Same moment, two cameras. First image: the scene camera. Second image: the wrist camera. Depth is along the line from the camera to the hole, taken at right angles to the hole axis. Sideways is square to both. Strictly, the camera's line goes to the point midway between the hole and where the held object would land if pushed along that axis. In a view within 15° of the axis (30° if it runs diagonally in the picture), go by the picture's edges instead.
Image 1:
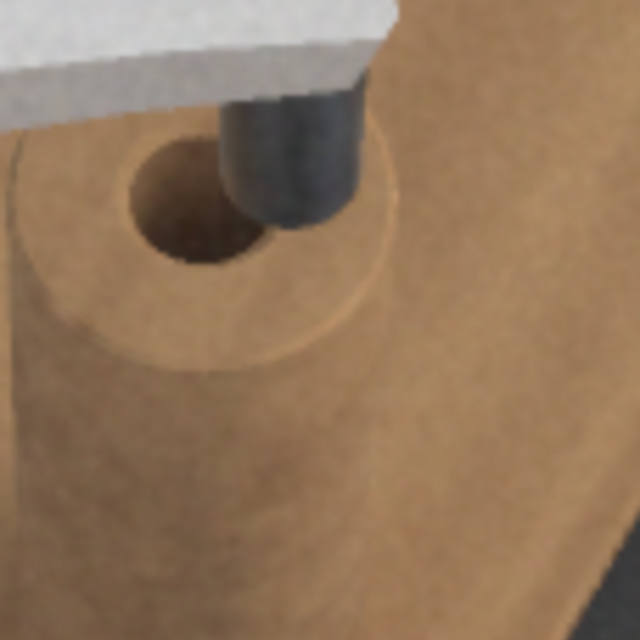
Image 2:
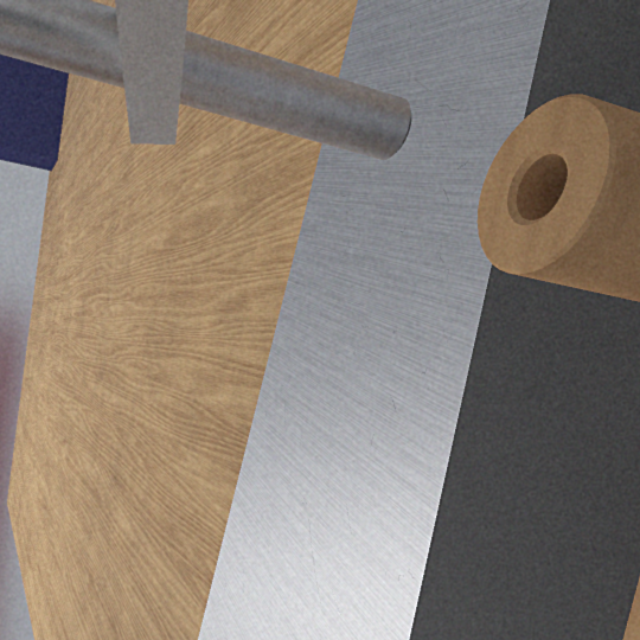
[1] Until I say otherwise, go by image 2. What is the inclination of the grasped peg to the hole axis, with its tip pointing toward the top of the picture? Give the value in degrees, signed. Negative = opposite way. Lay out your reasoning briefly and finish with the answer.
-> Tip at [396, 130]
30 mm back along its center line: [133, 53]
If it were straight, that would be at [133, 58]
The difference has a component of 4.6 px toward the top of the picture
At about 11.46 px/mm, that's 4.6 / 11.46 = 0.4 mm
Its back end leans asin(0.4 / 30) = 1° that way, so its tip points toward the bottom of the picture
Answer: -1
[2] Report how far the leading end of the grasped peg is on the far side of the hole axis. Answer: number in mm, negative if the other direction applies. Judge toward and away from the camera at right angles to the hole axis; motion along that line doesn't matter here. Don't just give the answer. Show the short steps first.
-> Image 2: tip at [396, 130], hole at [536, 186]
Image 1: tip at [290, 171], hole at [201, 193]
Let g be the gap along the axis, d the offset away from image 2's camera, and s the offset downward in image 2
s ≈ -1.7 mm
In image 2 it looks 15.7 mm out along the axis: 0.78 g + 0.63 d + 0.01 s = 15.7
In image 1 it looks 1.1 mm out along the axis: 0.48 g - 0.63 d + 0.61 s = 1.1
Solving: g = 14.2 mm, d = 7.4 mm
Answer: 7.4
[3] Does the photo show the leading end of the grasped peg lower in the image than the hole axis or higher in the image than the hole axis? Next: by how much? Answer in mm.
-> 1.7 mm higher
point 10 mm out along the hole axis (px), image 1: [204, 90]
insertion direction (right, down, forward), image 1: [0.01, 0.47, 0.88]
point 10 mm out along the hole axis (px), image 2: [459, 165]
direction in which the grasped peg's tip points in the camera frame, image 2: [0.95, 0.13, 0.30]
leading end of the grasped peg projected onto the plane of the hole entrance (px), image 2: [501, 159]
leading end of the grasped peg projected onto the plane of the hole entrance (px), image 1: [283, 315]
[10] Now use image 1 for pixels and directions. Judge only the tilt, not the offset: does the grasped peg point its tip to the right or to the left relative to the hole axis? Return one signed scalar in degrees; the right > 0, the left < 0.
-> 0
